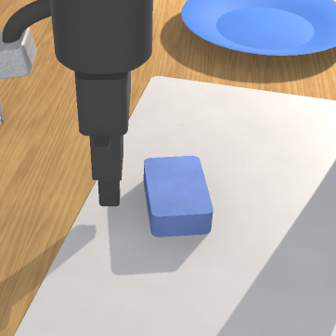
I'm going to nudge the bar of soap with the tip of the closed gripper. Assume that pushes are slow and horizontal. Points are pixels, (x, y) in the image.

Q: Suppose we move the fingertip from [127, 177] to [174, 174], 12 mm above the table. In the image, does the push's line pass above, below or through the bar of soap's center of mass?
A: Above it

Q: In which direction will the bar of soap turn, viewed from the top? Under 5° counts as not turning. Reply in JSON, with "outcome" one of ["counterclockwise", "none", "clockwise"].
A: {"outcome": "clockwise"}
